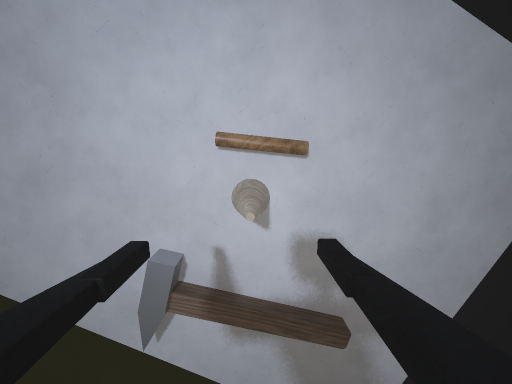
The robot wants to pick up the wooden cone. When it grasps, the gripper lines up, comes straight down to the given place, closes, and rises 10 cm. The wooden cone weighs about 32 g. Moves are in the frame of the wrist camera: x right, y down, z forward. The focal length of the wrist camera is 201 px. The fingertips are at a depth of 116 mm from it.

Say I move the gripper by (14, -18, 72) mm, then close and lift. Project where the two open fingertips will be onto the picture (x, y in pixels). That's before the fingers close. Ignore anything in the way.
(205, 208) and (308, 207)

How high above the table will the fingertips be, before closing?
57 mm

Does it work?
Yes.
